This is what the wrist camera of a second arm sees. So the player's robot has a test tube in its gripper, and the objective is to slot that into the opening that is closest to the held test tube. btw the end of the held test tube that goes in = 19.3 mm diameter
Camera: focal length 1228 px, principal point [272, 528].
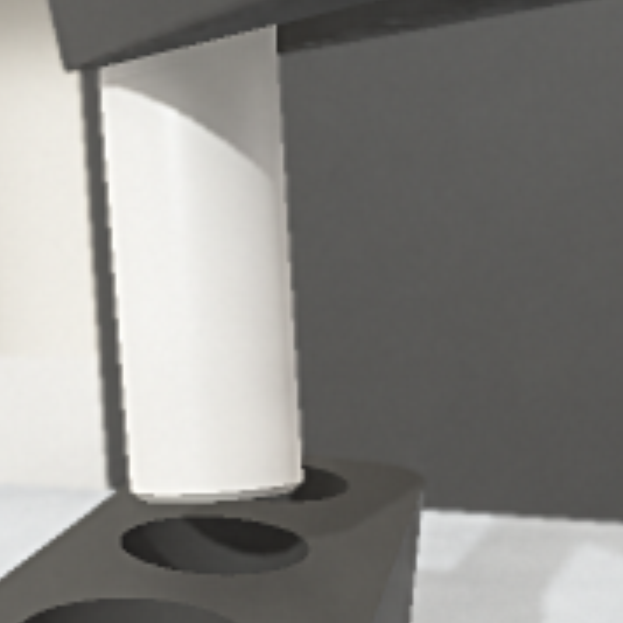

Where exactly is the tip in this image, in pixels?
[217, 493]

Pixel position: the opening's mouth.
[215, 543]

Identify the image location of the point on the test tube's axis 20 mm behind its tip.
[205, 313]

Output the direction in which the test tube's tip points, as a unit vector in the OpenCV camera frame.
[0.06, 0.99, 0.13]

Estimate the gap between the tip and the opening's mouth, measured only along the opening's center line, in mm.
5.9

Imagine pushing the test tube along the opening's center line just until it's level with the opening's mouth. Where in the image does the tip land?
[215, 543]

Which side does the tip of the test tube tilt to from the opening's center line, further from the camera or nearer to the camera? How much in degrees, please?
9.9 deg nearer

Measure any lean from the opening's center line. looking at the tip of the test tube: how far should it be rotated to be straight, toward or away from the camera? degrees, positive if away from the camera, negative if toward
+9.9°

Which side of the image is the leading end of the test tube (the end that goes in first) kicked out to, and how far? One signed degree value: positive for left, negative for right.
-6.7°

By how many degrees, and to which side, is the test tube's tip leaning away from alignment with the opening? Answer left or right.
6.7 degrees, right

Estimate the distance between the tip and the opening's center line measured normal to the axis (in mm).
0.1
